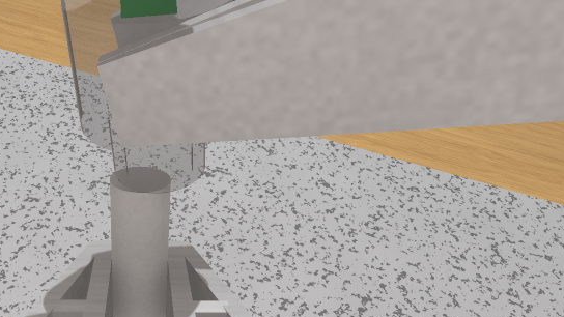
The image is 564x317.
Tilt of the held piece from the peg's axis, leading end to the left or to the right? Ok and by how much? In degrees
right, 5 degrees
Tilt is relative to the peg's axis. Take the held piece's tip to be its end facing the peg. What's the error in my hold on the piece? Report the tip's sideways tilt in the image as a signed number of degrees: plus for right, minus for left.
5°
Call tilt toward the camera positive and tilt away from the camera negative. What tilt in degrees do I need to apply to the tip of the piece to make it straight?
+9°
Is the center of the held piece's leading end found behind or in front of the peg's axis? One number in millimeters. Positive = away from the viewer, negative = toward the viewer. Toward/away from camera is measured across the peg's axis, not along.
-1.5
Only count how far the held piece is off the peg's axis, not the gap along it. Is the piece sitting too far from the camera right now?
No
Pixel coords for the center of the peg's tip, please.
(140, 179)
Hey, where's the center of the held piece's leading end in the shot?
(159, 168)
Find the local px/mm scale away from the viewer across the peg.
2.8
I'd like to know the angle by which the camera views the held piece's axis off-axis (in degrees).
57 degrees
